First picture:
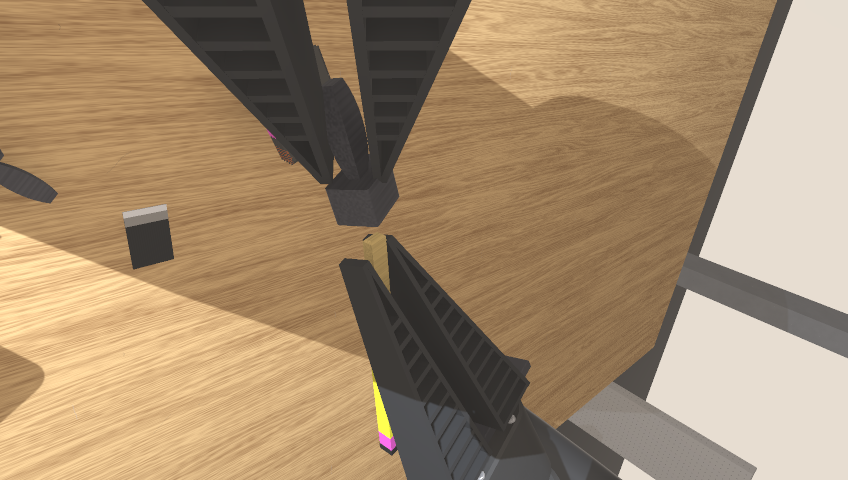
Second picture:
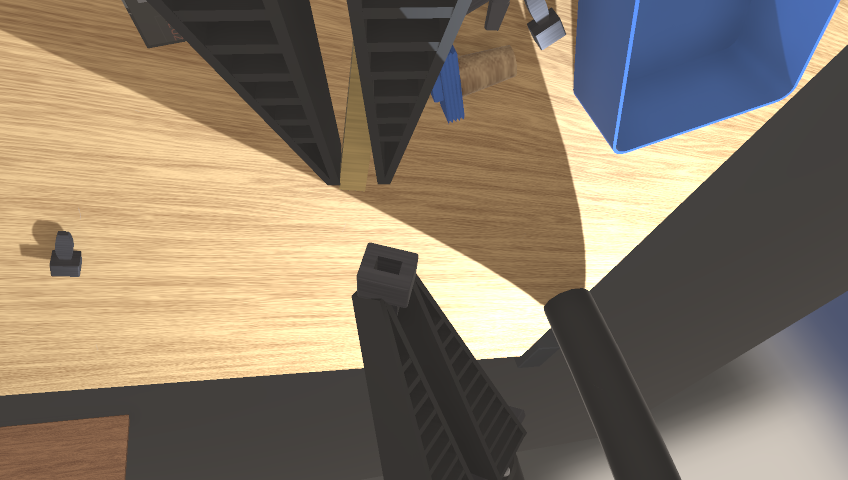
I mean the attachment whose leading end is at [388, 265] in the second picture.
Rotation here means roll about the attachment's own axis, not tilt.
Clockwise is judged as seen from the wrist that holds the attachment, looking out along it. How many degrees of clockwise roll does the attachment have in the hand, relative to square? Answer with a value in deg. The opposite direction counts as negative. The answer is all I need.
+22
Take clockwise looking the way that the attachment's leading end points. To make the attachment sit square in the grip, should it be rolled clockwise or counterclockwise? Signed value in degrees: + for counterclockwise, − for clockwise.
+22
